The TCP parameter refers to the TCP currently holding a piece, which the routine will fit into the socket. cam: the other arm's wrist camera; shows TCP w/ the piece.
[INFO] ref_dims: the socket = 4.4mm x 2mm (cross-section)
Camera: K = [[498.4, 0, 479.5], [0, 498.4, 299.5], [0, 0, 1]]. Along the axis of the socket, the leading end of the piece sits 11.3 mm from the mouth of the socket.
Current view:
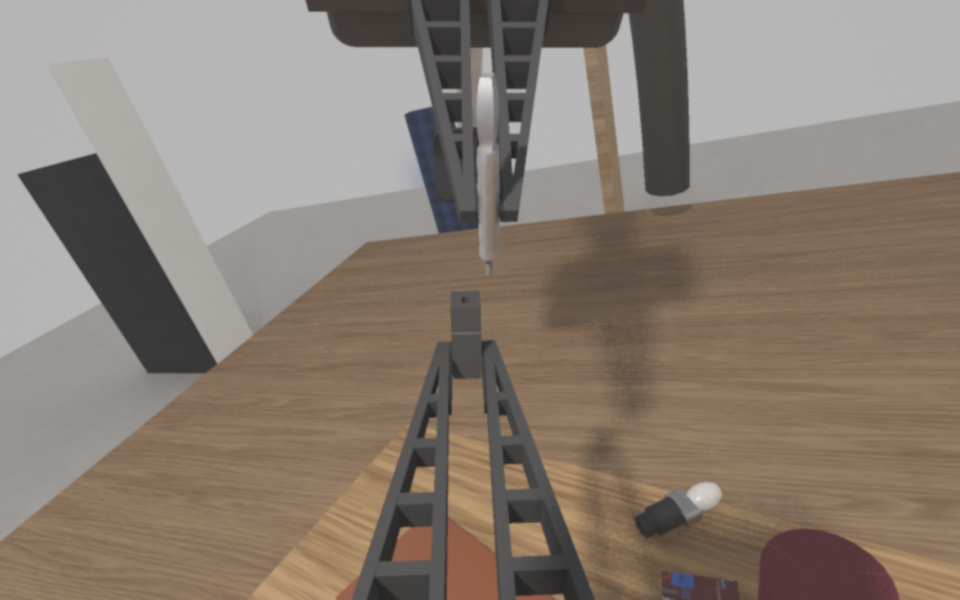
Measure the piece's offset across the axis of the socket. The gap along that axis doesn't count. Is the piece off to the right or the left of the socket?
It's off to the right.
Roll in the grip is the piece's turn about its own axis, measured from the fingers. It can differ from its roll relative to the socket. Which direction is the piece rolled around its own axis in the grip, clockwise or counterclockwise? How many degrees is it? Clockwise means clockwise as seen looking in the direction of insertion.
Unclear from this view: probably between 28° clockwise and 3° counterclockwise. I'd look again from closer, or from another side.
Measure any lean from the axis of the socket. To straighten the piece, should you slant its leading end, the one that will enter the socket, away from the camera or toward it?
toward
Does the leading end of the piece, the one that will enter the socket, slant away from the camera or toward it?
away
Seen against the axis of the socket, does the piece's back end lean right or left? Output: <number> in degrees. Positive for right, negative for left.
-1
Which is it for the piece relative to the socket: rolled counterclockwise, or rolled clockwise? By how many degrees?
Hard to tell from this view: somewhere between 17° clockwise and 14° counterclockwise. I'd look again from closer, or from another side.
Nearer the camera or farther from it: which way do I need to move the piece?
Farther from it.
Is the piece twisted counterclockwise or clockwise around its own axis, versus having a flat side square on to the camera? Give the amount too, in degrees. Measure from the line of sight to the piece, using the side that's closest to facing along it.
Unclear from this view: somewhere between 33° clockwise and 2° clockwise. I'd look again from closer, or from another side.
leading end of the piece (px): [489, 271]
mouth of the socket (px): [465, 299]
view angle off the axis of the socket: 63°
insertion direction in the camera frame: [0.01, 0.89, 0.45]
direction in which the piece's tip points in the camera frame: [0.02, 0.81, 0.59]
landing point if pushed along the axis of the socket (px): [489, 310]
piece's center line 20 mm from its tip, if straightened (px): [489, 195]
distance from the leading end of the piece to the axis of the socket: 9.7 mm
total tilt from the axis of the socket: 10°
